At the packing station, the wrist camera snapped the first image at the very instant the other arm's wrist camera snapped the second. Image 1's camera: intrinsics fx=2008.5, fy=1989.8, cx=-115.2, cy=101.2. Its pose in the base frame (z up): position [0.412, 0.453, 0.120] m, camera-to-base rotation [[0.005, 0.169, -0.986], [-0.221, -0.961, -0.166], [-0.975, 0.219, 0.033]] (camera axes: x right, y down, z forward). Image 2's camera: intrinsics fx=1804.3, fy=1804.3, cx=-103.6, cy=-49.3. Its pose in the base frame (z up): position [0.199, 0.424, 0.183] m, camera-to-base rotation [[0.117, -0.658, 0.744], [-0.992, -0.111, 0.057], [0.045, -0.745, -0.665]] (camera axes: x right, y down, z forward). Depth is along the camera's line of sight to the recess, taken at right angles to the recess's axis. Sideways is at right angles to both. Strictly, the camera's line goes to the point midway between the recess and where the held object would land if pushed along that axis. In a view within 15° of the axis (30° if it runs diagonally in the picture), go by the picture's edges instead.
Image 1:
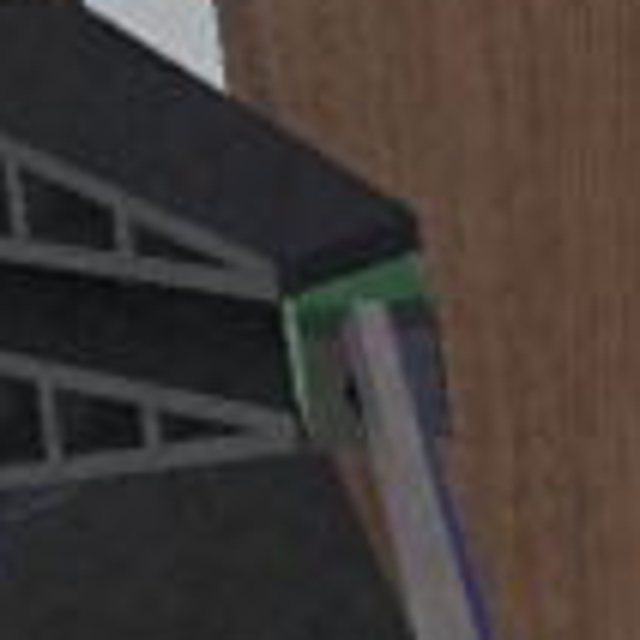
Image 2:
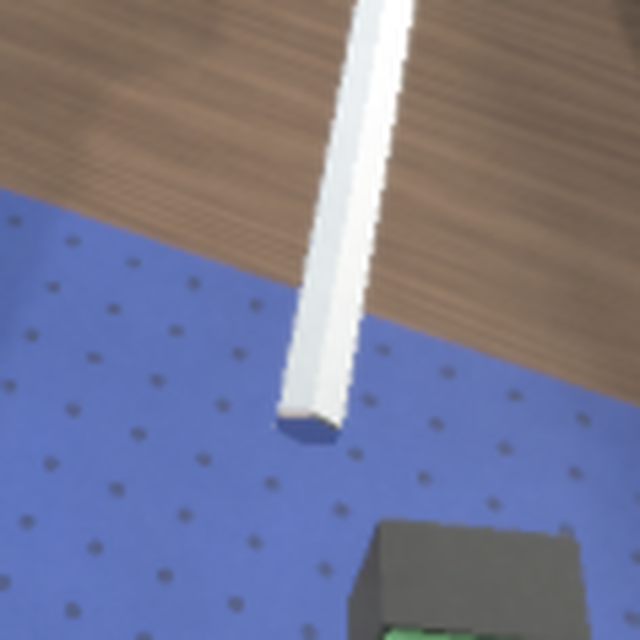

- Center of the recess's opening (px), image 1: [375, 388]
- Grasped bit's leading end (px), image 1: [368, 321]
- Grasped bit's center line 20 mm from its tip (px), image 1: [405, 458]
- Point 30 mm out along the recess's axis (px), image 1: [430, 536]
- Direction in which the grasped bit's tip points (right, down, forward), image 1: [0.10, -0.37, 0.92]
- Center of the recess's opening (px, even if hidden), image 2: [456, 565]
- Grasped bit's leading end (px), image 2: [307, 430]
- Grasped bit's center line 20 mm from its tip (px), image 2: [356, 158]
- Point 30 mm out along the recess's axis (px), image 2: [419, 129]
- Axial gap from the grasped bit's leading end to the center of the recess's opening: 0.007 m
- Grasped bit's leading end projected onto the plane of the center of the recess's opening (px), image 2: [310, 546]
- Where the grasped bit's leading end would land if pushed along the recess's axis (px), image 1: [358, 294]
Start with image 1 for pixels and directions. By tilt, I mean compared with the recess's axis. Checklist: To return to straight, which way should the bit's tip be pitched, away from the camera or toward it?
The tip should be pitched 10° away from the camera.
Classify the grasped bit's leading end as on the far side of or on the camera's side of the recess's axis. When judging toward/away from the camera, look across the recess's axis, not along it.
Camera's side
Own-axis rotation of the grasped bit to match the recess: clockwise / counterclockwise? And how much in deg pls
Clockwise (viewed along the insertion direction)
0 degrees
